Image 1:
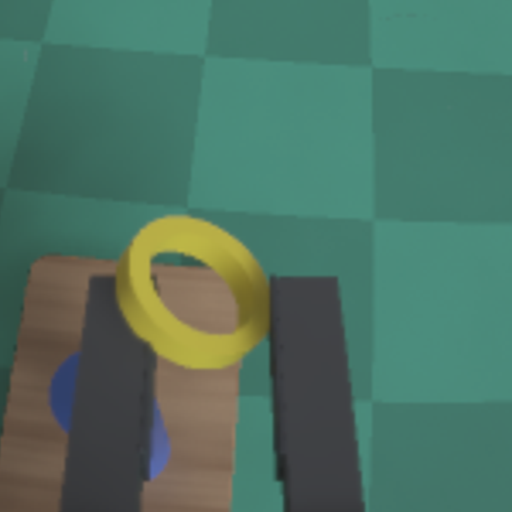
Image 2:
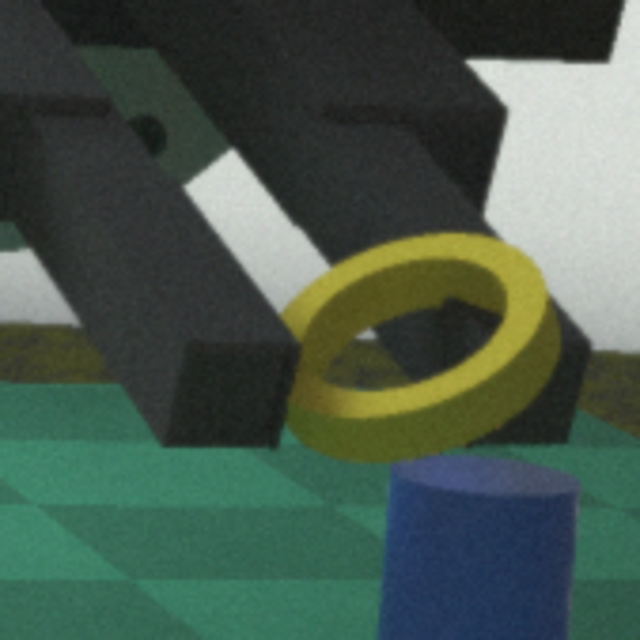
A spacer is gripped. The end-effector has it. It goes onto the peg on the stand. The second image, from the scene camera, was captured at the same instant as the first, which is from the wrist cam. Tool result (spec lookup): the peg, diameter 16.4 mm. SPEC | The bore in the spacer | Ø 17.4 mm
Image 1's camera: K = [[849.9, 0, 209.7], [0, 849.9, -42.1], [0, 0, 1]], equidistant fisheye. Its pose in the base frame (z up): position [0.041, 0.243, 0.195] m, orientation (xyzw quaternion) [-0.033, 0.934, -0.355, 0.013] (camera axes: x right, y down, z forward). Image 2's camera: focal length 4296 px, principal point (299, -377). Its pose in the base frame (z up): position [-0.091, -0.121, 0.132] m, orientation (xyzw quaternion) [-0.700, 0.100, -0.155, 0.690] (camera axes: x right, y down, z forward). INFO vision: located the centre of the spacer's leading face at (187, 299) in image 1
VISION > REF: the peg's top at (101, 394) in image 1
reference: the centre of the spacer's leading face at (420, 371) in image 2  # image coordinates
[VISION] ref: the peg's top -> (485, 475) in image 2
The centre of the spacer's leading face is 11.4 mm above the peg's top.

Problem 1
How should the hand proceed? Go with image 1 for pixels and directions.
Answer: Tilt the spacer's upper end 33° left and 6° toward the camera, pivoting on its bottom. Shift the spacer 16.6 mm left and 8.3 mm toward the camera. Then slide it straight on.
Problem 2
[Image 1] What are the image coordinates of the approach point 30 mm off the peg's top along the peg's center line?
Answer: (72, 344)
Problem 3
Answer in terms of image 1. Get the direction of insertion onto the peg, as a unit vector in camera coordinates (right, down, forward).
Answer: [0.00, 0.66, 0.75]
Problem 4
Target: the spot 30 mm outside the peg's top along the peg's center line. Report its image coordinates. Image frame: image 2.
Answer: (513, 127)
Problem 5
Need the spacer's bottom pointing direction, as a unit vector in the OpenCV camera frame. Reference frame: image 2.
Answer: [0.28, 0.86, 0.42]
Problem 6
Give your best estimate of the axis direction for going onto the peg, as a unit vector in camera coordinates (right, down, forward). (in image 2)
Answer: [-0.08, 1.00, 0.00]
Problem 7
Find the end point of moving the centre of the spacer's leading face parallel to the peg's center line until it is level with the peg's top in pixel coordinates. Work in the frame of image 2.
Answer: (409, 509)
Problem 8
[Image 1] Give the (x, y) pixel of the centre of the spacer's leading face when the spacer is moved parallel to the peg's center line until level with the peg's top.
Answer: (189, 321)
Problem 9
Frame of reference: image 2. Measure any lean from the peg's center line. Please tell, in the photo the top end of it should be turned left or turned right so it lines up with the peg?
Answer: right
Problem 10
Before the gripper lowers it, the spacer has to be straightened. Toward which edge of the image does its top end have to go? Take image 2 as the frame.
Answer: Right
